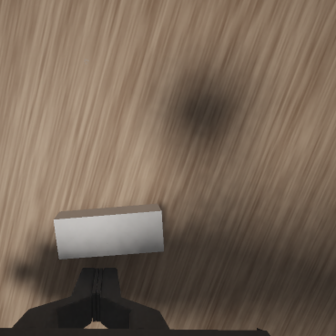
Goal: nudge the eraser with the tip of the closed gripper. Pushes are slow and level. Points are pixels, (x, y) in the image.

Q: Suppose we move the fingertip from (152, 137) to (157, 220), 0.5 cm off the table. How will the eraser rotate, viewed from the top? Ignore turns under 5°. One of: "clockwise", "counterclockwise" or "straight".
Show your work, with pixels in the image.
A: In the image, it goes mostly down.
The center of mass is at (109, 230).
The push's line passes right of the center of mass.
Pushing down, right of the center of mass, turns it clockwise.
Answer: clockwise
